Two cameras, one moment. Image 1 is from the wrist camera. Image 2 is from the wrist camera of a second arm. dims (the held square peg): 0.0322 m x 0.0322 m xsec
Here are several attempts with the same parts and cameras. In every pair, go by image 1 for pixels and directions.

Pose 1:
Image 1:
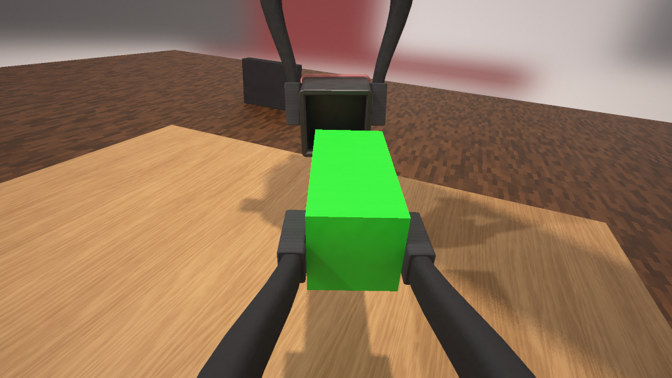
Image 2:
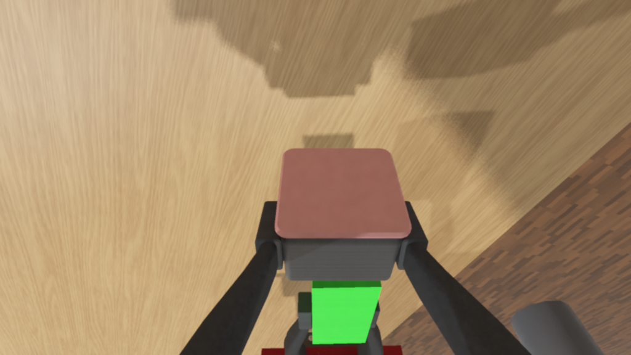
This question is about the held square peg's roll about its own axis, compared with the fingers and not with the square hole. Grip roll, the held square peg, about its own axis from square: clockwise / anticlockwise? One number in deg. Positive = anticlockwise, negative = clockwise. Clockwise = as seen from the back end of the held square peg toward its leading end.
0

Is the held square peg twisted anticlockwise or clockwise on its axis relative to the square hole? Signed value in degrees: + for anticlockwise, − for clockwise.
-1

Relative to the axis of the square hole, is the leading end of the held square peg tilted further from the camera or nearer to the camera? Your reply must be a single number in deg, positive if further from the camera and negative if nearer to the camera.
0

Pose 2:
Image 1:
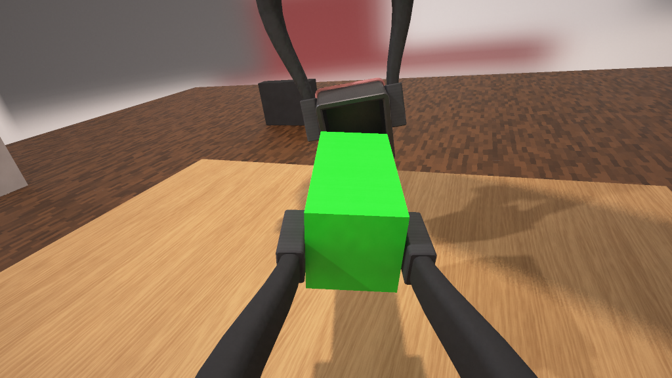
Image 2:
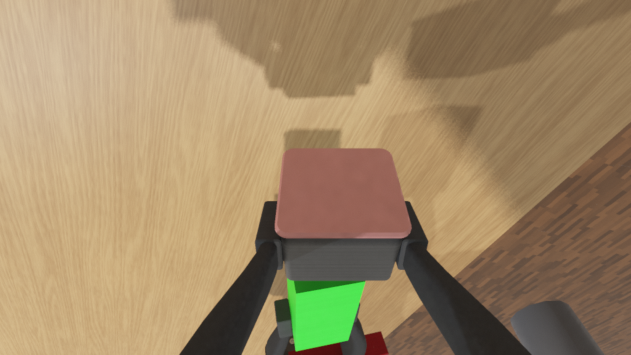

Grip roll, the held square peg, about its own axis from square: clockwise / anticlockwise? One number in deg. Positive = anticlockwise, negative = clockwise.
0

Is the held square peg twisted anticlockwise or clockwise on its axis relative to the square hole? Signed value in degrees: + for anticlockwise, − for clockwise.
-12

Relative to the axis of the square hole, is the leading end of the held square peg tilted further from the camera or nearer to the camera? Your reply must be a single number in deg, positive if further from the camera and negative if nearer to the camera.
1

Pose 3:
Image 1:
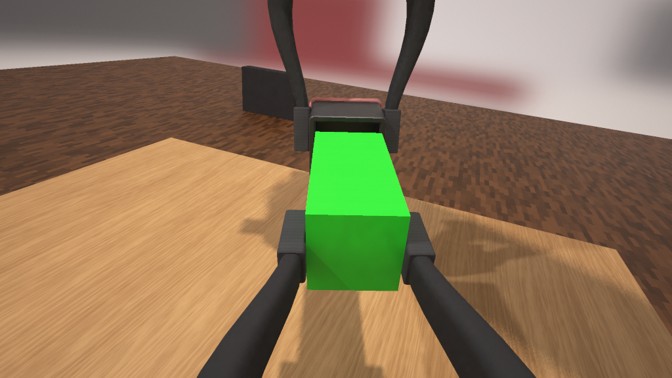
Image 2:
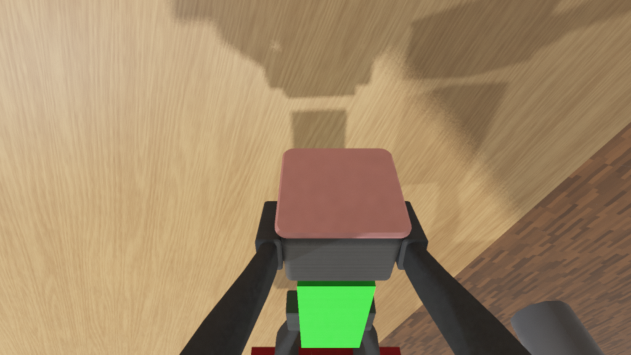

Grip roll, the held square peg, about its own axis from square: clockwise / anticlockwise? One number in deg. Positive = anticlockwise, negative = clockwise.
0

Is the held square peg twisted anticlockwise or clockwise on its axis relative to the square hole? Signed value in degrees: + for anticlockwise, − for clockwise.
0

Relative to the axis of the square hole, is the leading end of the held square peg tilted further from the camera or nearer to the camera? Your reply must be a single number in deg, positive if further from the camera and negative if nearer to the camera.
0

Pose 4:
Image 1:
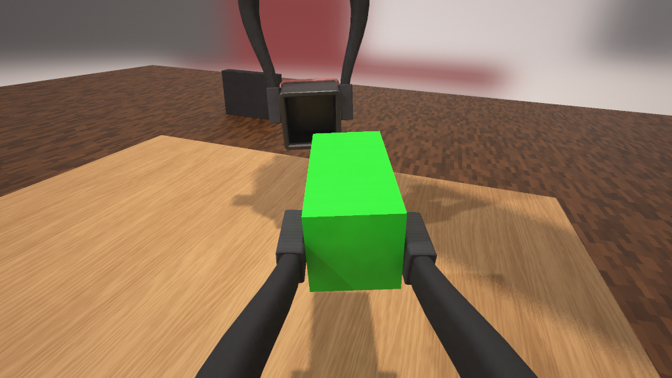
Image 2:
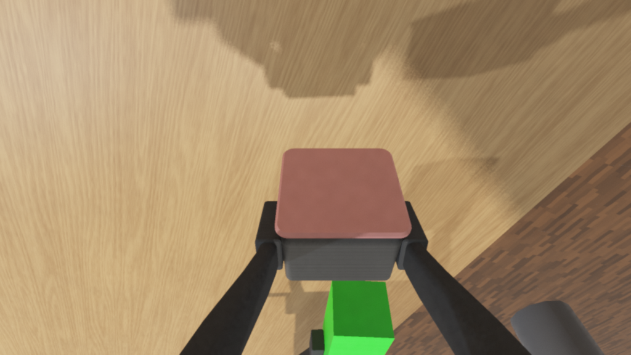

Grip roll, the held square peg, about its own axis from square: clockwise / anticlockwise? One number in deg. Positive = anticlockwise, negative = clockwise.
4

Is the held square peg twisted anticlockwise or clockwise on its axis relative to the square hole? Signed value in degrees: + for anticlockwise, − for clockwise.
1

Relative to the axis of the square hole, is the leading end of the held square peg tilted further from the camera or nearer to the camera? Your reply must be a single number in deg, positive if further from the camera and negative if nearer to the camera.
1
